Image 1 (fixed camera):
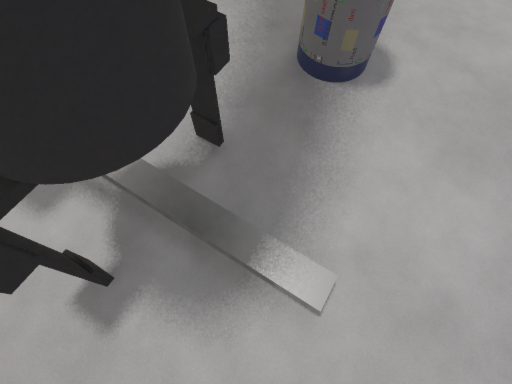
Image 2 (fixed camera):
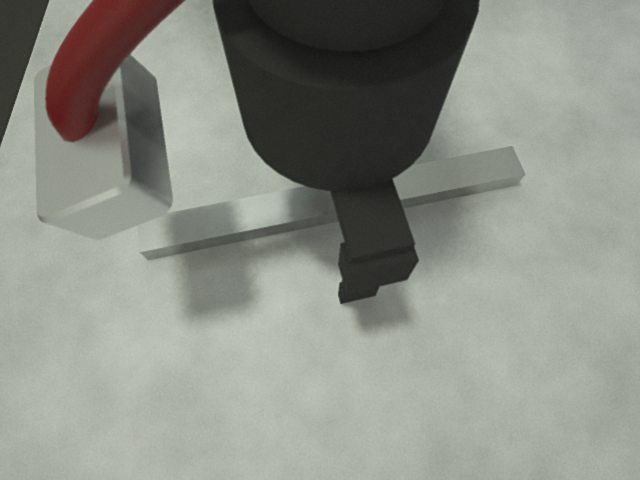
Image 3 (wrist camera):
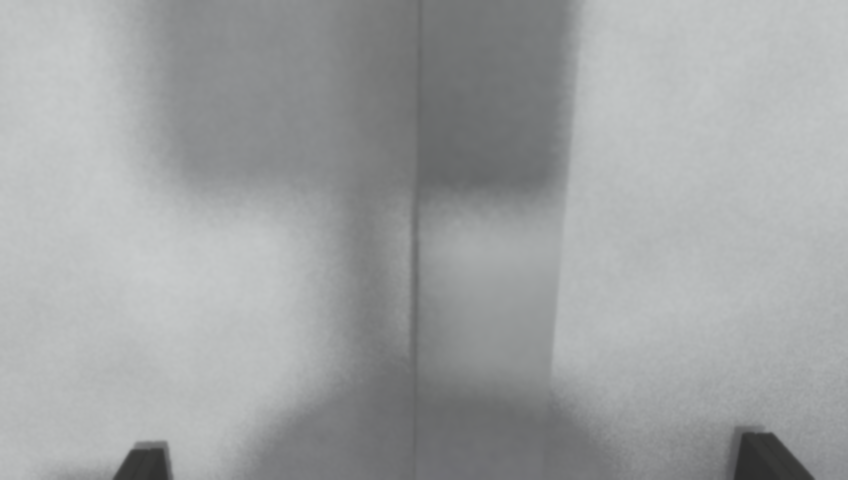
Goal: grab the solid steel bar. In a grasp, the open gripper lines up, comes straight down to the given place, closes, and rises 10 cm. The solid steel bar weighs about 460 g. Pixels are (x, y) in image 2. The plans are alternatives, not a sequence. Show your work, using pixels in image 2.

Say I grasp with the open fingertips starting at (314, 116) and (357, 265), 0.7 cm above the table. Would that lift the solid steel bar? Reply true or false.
Way in: clear.
The fingers overlap it by 0.6 cm from their tips.
Width at the pads: 2.0 cm
Once gripped, the pads press on it head-on.
Weight: about 460 g
Center of mass: (335, 201), 0.2 cm horizontally from the middle of where it's gripped
The pads can hold that.
Answer: true

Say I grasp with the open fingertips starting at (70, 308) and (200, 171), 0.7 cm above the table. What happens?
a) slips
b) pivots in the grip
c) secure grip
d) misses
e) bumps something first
Way in: clear.
The fingers overlap it by 0.5 cm from their tips.
They meet a corner or a slope.
That's too steep for friction to hold.
Answer: a

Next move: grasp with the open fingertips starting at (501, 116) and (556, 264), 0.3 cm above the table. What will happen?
Way in: clear.
The fingers overlap it by 1.0 cm from their tips.
Width at the pads: 2.0 cm
Once gripped, the pads press on it head-on.
Weight: about 460 g
Center of mass: (335, 201), 11.1 cm horizontally from the middle of where it's gripped
That's more twist than the pads can resist.
Answer: It swings in the fingers, since they grip too far from its center of mass.
